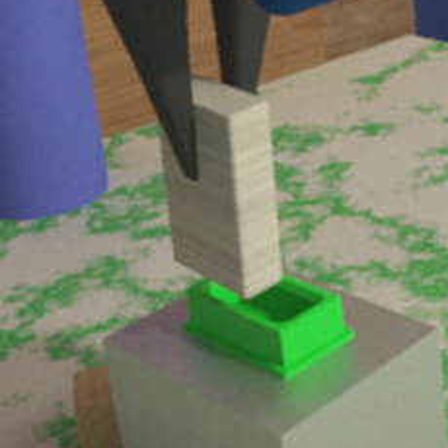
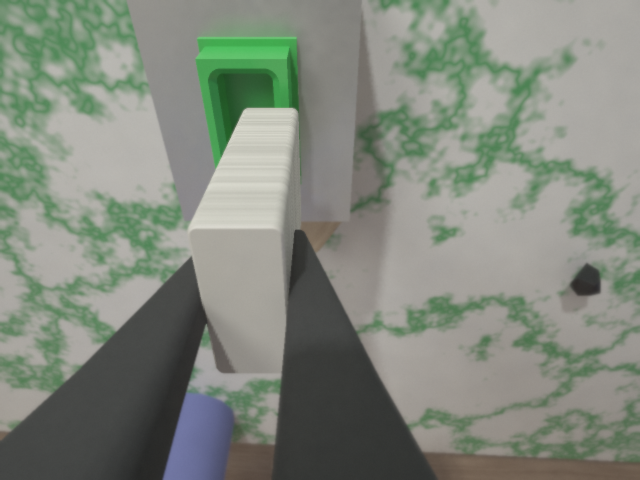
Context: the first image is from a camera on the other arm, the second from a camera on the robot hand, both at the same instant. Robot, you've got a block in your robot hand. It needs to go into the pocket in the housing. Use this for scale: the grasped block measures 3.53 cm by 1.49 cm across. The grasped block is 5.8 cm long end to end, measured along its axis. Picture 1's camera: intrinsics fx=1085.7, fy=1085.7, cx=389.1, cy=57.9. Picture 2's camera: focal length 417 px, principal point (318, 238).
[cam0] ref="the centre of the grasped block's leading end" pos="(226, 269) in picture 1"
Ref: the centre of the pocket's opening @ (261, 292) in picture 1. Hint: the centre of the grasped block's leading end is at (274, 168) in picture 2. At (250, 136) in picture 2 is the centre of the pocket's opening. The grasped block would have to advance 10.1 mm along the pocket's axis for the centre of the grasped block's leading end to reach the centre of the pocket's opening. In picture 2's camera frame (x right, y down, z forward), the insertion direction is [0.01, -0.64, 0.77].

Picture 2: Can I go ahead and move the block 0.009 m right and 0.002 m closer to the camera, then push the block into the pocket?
No. That move goes the wrong way. Swing the block's back end 5° farther from the camera, pivoting on its tip. Move the block 0.009 m left and 0.002 m closer to the camera. Then guide it straight in.
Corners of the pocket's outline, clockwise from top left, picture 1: (204, 287), (243, 267), (319, 298), (281, 321)
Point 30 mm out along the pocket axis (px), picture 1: (248, 204)
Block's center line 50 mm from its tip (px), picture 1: (211, 119)
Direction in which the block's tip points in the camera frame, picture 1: [0.03, 0.94, 0.35]
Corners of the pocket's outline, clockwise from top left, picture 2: (214, 75), (271, 75), (279, 187), (232, 187)
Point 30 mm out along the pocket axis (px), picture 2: (233, 191)
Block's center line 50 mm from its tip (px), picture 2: (251, 280)
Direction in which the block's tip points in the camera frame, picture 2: [0.00, -0.57, 0.82]
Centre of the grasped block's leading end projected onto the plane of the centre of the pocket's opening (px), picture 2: (277, 151)
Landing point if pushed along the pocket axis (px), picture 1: (231, 299)
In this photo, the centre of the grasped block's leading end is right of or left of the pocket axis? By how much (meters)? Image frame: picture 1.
Left, 0.009 m
